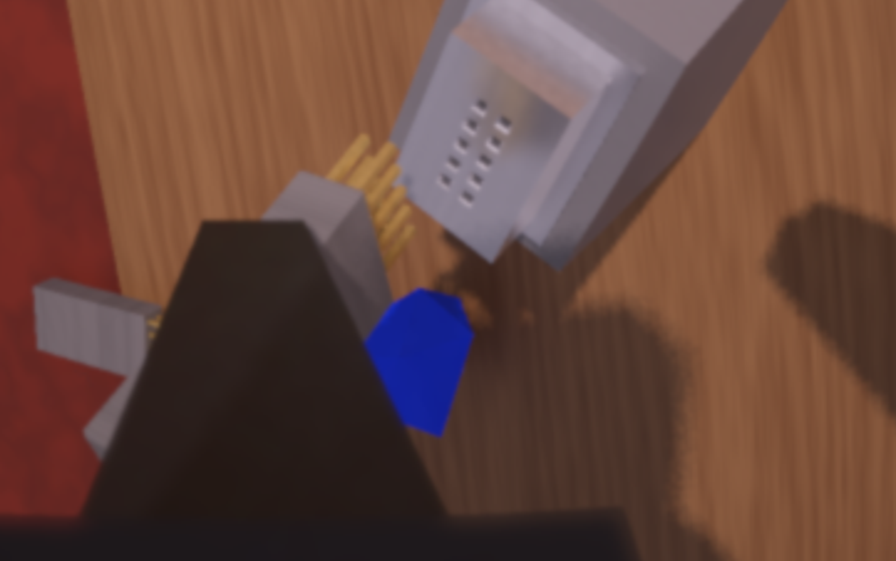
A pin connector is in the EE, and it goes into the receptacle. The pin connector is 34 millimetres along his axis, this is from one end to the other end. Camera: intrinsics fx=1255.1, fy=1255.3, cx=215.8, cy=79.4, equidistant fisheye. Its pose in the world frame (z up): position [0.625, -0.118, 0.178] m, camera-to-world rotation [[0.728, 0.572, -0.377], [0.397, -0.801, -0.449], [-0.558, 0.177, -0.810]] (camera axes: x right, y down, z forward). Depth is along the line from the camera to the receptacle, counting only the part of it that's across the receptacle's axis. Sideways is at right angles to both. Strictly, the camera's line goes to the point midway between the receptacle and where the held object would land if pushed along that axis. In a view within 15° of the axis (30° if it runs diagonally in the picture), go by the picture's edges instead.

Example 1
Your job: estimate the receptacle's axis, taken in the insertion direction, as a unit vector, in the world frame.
[0.00, 0.37, -0.93]
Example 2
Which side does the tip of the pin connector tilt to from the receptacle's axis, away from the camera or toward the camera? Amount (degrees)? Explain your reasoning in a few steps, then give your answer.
If it were straight, the pin connector would be seen about 51° from end-on
It's seen about 59° from end-on
Its rear end leans 59 - 51 = 8° away from the camera, so its tip points toward the camera
Final answer: Toward, 8°
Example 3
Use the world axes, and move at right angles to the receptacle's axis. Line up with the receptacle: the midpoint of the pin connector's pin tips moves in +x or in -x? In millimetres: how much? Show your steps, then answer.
Move down in the image ≈ 2.9 mm, along [0.96, -0.25, -0.10]
Move away from the camera ≈ -1.9 mm, along [-0.27, -0.89, -0.36]
x: 2.9 × 0.96 + -1.9 × -0.27 = 3.3 mm
Final answer: +x, 3.3 mm
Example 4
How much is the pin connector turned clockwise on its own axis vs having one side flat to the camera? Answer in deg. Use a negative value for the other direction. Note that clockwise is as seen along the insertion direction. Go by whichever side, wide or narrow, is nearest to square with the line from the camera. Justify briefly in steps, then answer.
Across its tip, its midline runs from (373,179) to (406,189)
Square to the camera, that would run from (374,172) to (405,196)
So it's rolled about 33° counterclockwise
Final answer: -33
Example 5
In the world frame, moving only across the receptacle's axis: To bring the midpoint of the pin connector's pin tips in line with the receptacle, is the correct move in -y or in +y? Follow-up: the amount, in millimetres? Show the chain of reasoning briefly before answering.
Move down in the image ≈ 2.9 mm, along [0.96, -0.25, -0.10]
Move away from the camera ≈ -1.9 mm, along [-0.27, -0.89, -0.36]
y: 2.9 × -0.25 + -1.9 × -0.89 = 1.0 mm
Final answer: +y, 1.0 mm
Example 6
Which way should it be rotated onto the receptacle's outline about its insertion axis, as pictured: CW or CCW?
CW
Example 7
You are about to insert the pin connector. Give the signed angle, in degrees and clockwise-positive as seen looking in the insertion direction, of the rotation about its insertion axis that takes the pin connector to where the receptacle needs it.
+23°
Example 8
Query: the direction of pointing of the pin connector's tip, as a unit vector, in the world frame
[-0.13, 0.52, -0.84]
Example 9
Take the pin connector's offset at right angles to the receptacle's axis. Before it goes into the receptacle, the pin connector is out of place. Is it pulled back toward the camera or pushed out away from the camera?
Pushed out
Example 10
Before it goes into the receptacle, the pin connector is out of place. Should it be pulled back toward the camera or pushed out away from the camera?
Pulled back
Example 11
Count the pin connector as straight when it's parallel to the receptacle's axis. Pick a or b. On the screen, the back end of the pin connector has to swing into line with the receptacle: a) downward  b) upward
b
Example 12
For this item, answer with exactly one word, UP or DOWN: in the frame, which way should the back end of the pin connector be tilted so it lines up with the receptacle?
UP
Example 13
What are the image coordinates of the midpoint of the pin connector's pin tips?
(389,184)
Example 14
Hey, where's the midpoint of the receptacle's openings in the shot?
(473,153)
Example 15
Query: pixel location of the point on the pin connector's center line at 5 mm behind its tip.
(358,225)
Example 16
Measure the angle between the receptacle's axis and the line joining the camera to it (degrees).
47°
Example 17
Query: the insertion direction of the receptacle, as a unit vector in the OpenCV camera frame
[0.67, -0.46, 0.59]
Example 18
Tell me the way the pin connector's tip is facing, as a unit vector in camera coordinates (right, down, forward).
[0.59, -0.64, 0.50]
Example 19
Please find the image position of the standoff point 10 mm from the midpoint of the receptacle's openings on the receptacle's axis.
(407,214)
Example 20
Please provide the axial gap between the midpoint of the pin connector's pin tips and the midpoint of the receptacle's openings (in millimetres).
7.6 mm
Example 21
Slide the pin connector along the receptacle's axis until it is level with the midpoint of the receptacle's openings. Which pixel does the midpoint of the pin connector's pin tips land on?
(440,139)
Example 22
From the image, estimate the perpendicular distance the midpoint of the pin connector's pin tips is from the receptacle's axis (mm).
3.5 mm
